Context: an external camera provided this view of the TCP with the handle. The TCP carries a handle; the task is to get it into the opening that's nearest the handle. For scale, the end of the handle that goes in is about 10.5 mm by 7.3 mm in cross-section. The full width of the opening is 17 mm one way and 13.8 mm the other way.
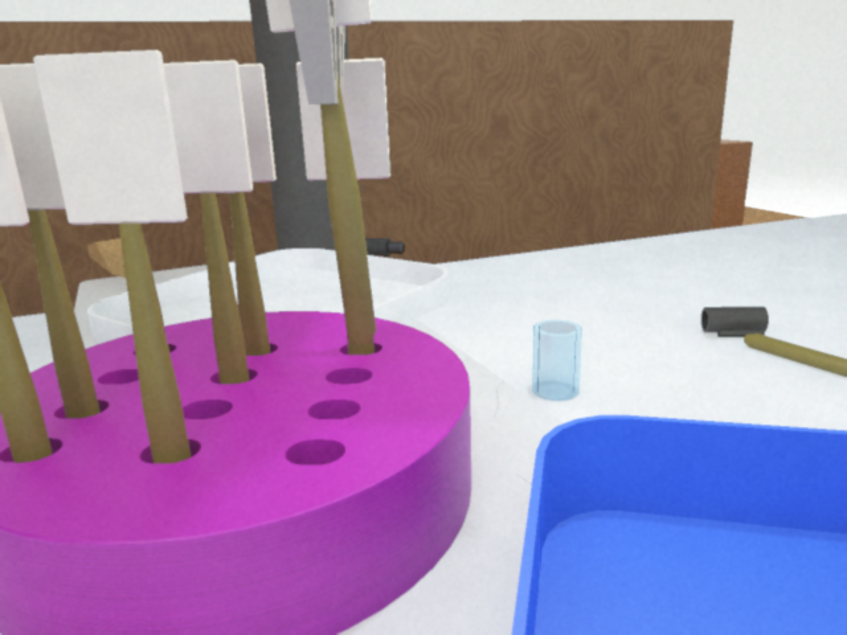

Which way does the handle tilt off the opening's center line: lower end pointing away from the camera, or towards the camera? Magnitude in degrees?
Away, 1 degree
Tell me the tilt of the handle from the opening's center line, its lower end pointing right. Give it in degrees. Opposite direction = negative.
3
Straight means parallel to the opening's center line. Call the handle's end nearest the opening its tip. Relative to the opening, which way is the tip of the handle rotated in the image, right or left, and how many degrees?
Right, 3 degrees
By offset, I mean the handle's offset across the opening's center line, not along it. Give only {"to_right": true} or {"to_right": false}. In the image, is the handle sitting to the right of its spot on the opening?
{"to_right": true}
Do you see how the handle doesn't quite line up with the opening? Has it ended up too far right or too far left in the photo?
It's ended up too far right.
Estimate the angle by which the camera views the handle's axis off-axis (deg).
68 degrees
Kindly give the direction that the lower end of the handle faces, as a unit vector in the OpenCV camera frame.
[0.09, 0.93, 0.34]
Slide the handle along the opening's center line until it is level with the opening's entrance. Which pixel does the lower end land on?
[365, 375]
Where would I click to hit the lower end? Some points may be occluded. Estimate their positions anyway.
[363, 341]
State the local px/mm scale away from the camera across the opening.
1.1
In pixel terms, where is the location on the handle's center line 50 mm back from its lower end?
[344, 199]
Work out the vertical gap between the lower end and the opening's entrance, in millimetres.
13 mm
